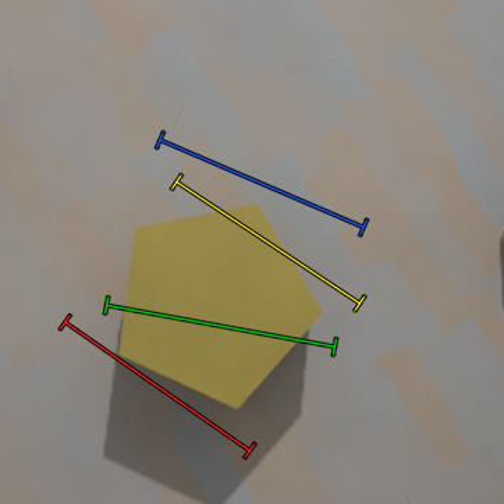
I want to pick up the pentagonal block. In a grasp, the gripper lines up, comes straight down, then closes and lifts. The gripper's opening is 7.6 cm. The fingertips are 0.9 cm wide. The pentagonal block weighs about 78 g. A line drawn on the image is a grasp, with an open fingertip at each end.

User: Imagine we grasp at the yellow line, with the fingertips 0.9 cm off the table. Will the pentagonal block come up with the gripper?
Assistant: No
